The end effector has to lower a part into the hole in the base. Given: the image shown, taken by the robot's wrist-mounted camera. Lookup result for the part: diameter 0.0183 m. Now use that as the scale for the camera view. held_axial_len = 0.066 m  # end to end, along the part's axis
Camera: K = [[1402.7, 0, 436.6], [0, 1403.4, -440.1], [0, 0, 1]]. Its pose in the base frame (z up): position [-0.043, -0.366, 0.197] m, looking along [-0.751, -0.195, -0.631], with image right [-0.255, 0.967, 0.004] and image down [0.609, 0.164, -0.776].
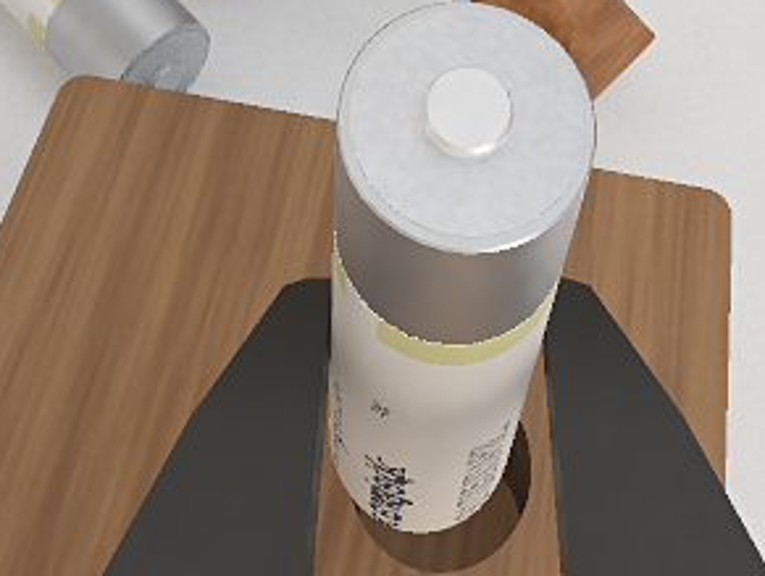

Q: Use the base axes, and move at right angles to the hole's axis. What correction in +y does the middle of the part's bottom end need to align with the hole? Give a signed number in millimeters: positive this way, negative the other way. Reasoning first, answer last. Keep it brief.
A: Move right ≈ 2.1 mm, along [-0.26, 0.97, 0.00]
Move away from the camera ≈ -1.1 mm, along [-0.97, -0.26, 0.00]
y: 2.1 × 0.97 + -1.1 × -0.26 = 2.3 mm
Final answer: 2.3
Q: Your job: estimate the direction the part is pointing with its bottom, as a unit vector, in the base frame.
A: [-0.03, -0.06, -1.00]
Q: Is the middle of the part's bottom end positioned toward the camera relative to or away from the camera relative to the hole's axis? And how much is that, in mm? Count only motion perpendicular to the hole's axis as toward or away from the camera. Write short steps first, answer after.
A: Bottom at (419, 426), hole at (439, 464)
Gap along the axis ≈ 6.8 mm
Pushed straight in, it lands at (420, 451)
Its miss has a component of 12.4 px away from the camera
Scale that way ≈ 10.89 px/mm
Offset = 12.4 / 10.89 = 1.1 mm
Final answer: Away, 1.1 mm
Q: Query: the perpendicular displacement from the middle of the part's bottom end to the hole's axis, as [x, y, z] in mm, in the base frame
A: [0.6, 2.3, 0.0]
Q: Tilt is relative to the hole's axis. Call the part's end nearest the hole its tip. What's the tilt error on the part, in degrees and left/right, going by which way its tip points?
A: 3° left
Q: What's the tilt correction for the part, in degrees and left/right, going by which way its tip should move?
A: 3° right
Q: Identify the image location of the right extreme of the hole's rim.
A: (531, 464)
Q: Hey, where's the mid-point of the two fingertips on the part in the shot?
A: (437, 293)
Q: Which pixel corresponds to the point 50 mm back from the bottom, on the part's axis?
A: (453, 209)
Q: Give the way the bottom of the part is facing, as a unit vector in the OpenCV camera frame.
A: [-0.06, 0.74, 0.66]
